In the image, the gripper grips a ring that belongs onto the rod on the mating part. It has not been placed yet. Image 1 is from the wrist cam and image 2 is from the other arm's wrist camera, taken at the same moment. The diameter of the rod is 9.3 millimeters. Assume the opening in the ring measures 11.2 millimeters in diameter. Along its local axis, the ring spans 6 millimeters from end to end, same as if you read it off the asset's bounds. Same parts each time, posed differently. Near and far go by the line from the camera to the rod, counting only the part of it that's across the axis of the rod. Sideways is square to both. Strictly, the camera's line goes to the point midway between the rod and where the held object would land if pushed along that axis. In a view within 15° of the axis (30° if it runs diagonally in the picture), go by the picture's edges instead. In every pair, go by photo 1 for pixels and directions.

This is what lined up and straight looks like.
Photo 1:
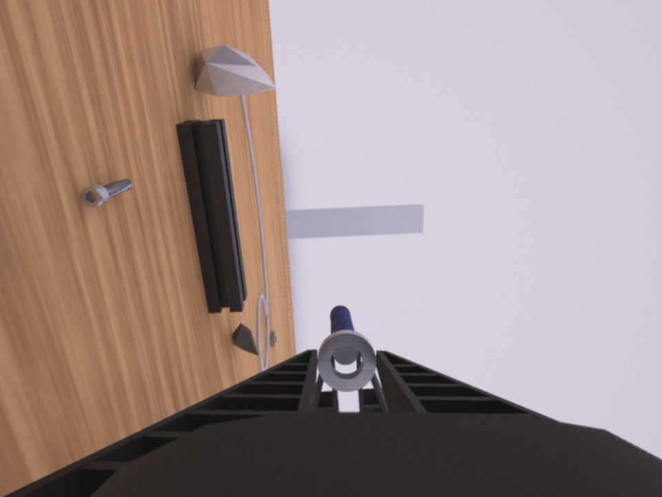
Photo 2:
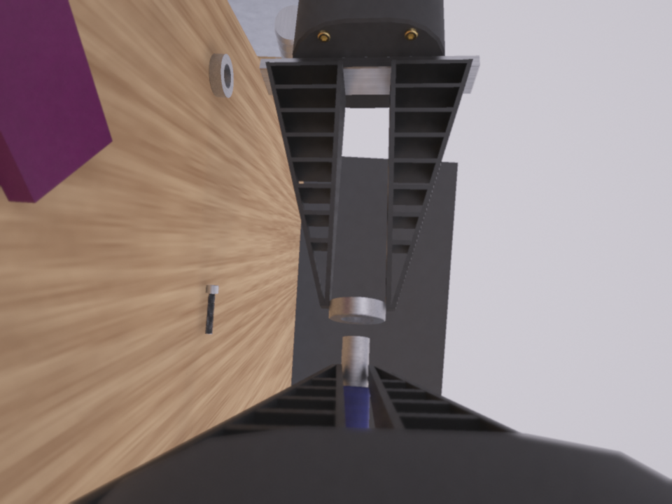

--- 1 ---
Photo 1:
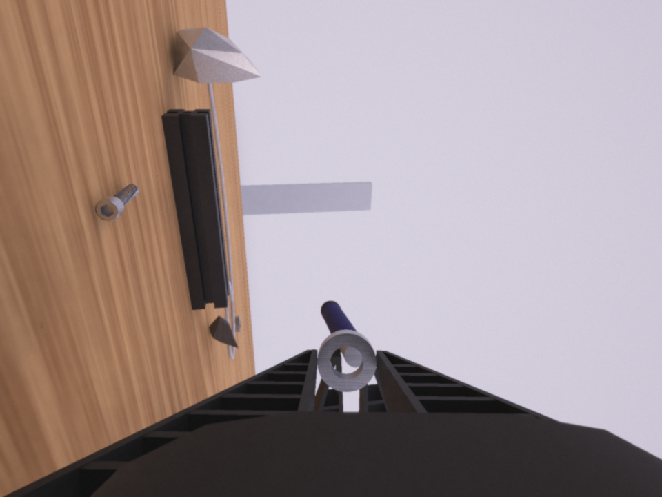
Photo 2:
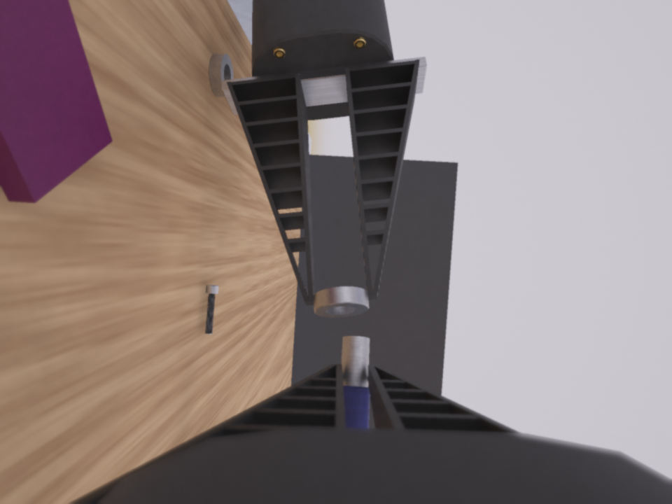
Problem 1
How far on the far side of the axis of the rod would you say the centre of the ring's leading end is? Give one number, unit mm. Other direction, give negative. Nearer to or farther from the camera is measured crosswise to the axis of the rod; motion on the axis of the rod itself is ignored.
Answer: -5.2
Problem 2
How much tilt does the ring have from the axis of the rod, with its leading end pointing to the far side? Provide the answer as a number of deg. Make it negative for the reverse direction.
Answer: +7
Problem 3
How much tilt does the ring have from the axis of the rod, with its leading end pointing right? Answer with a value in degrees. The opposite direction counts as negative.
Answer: +5
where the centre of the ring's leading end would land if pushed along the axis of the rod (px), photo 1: (341, 348)
